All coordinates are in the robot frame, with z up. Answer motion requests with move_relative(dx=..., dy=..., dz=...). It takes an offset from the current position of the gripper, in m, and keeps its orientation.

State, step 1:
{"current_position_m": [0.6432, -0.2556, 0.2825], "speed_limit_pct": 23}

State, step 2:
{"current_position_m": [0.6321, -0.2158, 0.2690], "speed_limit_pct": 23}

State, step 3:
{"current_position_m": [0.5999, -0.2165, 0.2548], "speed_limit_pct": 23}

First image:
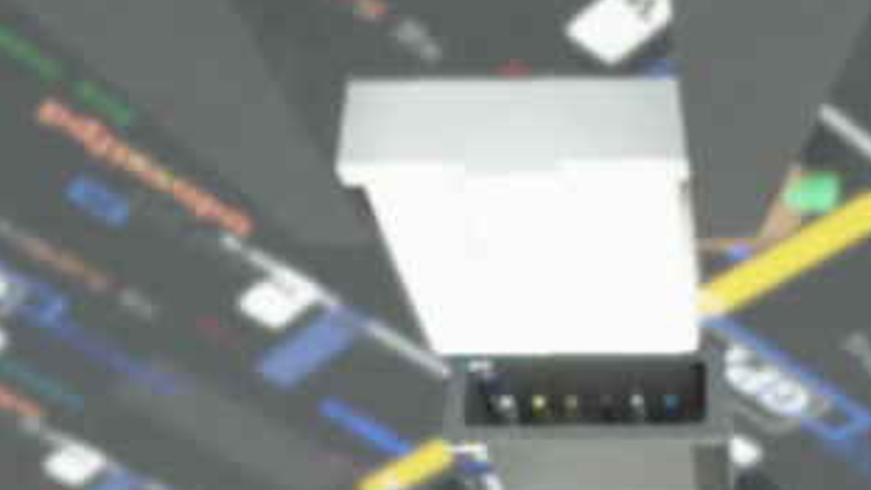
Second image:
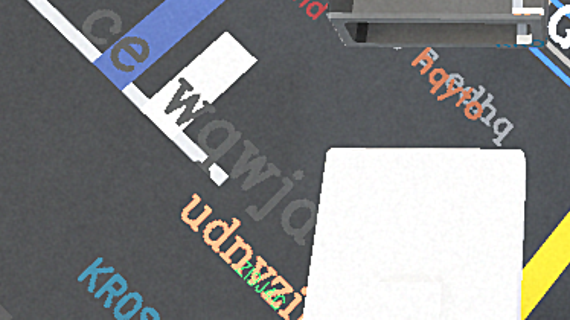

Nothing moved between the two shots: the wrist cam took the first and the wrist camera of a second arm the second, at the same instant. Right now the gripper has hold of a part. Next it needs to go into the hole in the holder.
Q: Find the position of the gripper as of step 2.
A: [0.6321, -0.2158, 0.2690]
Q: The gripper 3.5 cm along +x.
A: move_relative(dx=0.0350, dy=0.0000, dz=0.0000)
